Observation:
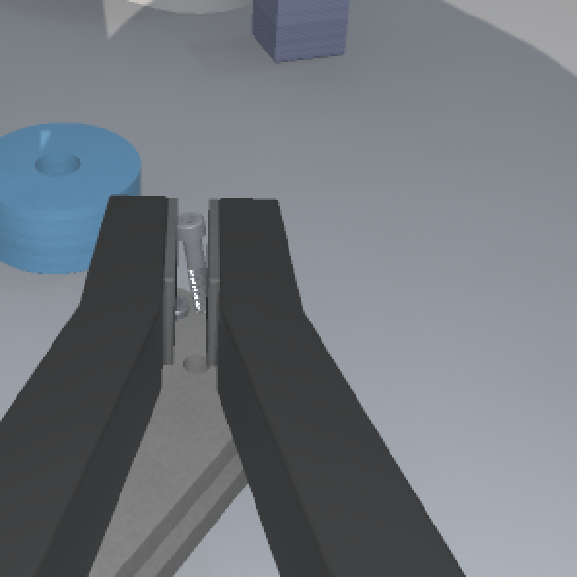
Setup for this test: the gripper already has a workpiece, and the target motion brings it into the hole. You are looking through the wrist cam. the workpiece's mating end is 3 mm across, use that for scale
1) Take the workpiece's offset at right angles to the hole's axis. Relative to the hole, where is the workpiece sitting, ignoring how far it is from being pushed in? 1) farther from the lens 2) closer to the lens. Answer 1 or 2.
2
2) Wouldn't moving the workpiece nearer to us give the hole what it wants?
No
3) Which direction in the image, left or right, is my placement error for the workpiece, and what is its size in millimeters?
Right, 0.9 mm
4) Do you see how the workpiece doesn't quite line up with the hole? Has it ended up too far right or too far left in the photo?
It's ended up too far right.
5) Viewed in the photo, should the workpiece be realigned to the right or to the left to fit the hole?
Left
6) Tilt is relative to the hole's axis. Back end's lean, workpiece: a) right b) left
b
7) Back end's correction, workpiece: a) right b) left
a
